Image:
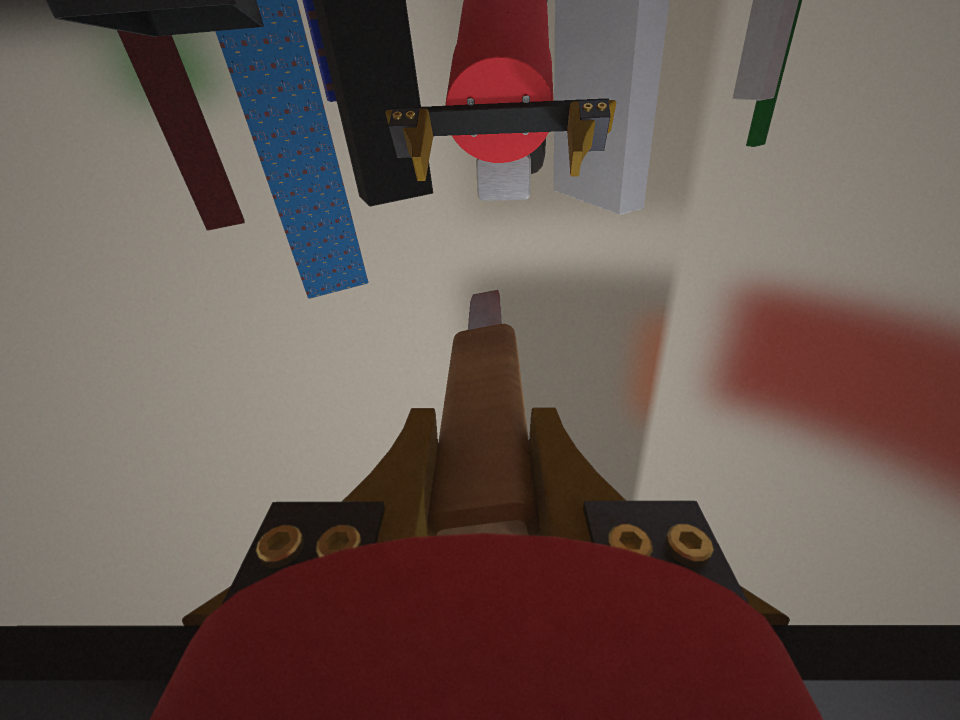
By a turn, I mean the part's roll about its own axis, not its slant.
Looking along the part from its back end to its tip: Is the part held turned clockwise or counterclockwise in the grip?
counterclockwise

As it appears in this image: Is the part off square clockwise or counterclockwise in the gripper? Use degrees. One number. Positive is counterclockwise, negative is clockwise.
12
